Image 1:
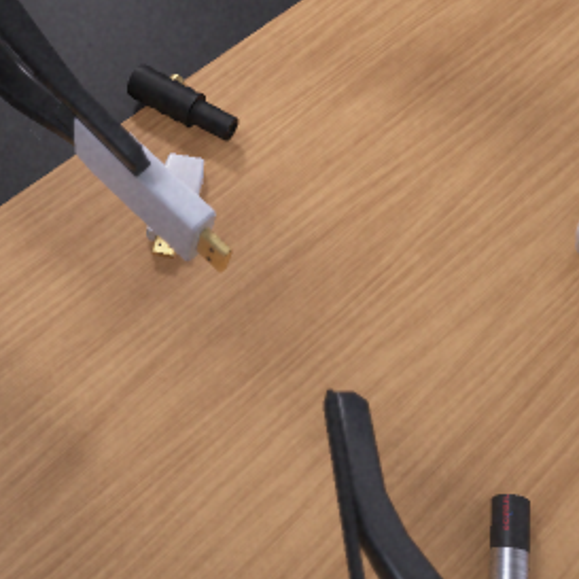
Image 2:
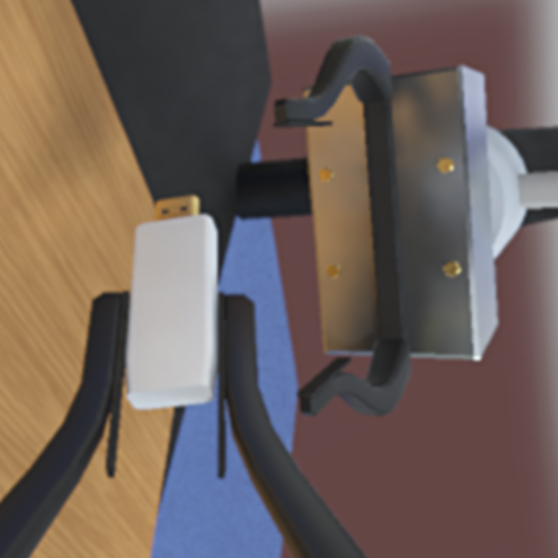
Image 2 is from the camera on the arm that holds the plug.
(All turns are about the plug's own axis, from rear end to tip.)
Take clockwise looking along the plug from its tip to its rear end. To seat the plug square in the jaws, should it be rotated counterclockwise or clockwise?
Counterclockwise
